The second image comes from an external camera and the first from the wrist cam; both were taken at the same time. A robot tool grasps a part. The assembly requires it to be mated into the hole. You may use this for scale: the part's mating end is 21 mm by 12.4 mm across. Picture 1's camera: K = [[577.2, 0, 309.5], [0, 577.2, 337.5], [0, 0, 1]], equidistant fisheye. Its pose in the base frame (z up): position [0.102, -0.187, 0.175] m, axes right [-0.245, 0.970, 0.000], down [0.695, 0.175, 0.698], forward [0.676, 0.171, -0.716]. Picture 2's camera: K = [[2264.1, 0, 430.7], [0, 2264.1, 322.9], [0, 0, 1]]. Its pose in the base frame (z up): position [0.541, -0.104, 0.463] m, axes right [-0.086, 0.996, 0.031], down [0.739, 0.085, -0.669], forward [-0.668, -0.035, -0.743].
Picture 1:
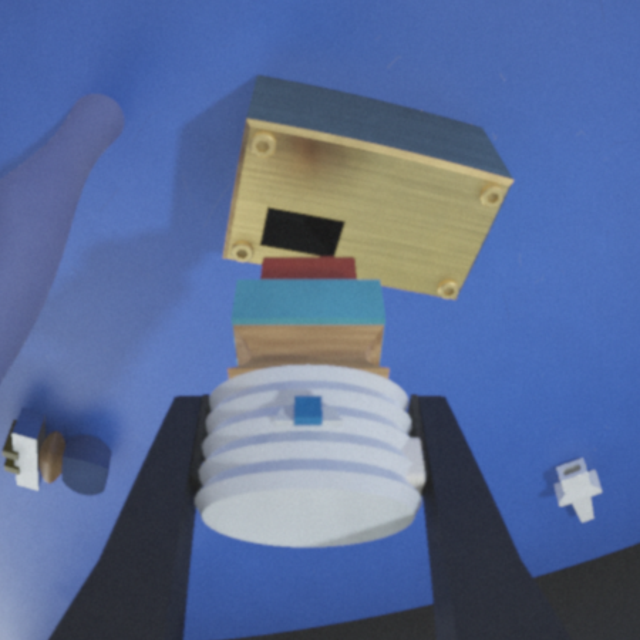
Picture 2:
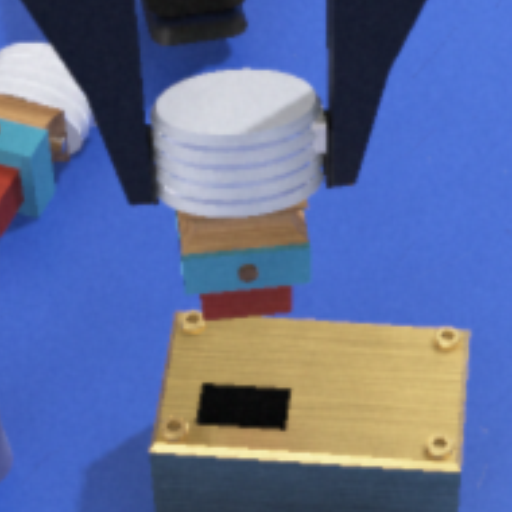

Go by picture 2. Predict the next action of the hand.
Turn the part 13° clockwise, as seen from its back end. Move the part 1.5 mm to the left and 8.0 mm nearer to the camera. Then push it straight in.
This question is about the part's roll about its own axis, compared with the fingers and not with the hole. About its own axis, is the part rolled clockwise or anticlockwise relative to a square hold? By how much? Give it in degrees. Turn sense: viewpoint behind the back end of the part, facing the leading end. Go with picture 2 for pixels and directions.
0°
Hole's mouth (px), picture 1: [301, 233]
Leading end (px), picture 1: [308, 276]
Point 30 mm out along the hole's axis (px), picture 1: [300, 302]
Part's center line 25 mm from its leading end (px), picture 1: [308, 352]
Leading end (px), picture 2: [244, 298]
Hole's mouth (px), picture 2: [243, 406]
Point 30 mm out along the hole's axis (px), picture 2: [239, 324]
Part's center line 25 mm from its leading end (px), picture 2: [241, 224]
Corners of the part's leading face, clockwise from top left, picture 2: [200, 284], [284, 276], [289, 313], [204, 321]
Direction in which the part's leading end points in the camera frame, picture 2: [-0.03, 0.67, 0.74]
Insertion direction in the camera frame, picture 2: [-0.03, 0.67, 0.74]
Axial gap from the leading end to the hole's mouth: 29.9 mm
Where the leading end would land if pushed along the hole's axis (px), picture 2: [248, 381]
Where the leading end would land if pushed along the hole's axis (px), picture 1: [308, 209]
